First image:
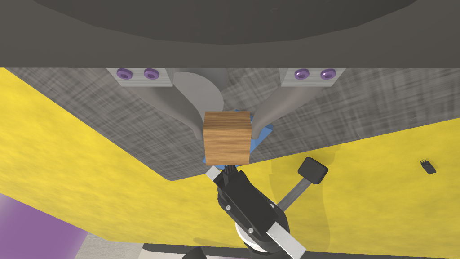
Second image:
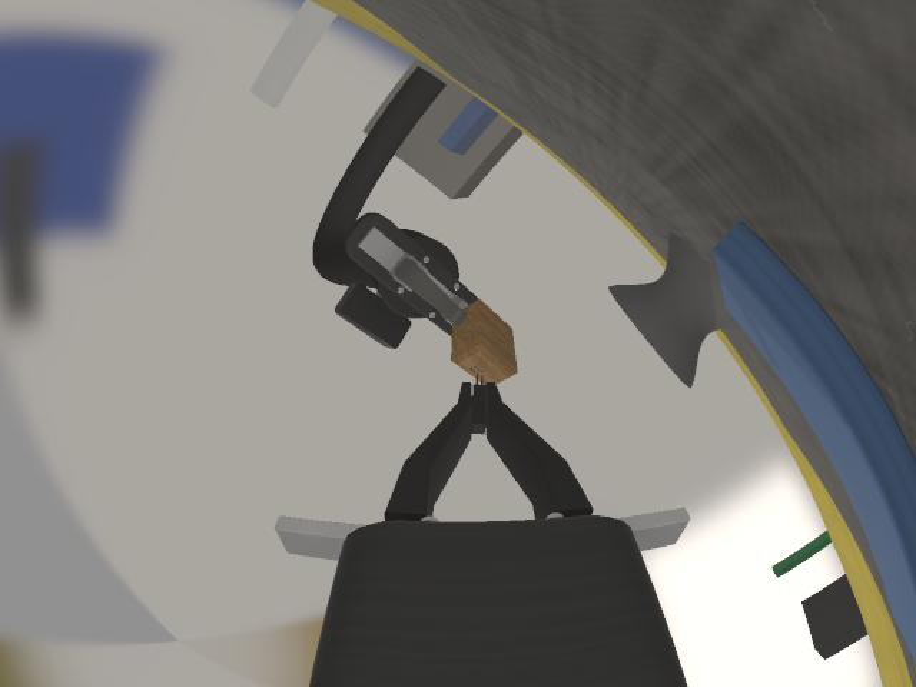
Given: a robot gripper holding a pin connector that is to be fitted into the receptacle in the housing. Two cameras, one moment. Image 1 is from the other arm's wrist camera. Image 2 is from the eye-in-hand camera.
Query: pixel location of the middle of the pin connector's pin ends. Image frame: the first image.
(228, 164)

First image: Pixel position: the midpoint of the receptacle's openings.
(231, 160)

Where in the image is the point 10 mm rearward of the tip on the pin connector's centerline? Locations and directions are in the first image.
(229, 173)

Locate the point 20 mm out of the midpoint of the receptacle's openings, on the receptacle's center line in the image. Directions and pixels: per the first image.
(231, 178)

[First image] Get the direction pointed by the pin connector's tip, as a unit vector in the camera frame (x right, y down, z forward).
[-0.08, -0.75, -0.66]

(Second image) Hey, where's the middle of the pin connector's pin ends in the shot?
(479, 379)

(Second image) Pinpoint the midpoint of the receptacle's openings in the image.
(476, 370)

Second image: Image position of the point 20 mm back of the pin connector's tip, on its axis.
(478, 411)

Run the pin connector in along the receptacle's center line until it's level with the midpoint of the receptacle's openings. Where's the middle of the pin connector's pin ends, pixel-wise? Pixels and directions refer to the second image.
(479, 372)

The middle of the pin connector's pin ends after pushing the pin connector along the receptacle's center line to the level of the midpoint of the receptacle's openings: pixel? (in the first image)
(228, 160)

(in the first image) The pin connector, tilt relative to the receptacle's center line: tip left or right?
Left

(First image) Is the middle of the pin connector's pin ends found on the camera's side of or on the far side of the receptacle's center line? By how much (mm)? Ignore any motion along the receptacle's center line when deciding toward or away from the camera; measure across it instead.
0.0 mm

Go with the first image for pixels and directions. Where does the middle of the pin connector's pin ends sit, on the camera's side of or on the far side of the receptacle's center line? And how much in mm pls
0.0 mm

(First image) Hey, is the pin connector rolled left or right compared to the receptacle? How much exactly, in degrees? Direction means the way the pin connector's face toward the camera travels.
Unclear from this view: somewhere between 29.0° right and 62.0° right. I'd look again from closer, or from another side.

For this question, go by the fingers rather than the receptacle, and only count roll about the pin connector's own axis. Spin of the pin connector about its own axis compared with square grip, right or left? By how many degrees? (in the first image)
Hard to tell from this view: probably between 15.0° left and 19.0° right. A closer look or another angle would help.

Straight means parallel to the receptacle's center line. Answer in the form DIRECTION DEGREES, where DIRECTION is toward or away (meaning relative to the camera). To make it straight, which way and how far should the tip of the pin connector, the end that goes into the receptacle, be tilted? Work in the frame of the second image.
toward 4.6

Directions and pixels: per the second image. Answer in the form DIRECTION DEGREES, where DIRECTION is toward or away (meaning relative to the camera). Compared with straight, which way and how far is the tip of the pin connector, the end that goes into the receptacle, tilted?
away 4.6

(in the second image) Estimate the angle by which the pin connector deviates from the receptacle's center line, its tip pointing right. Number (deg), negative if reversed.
+1.9
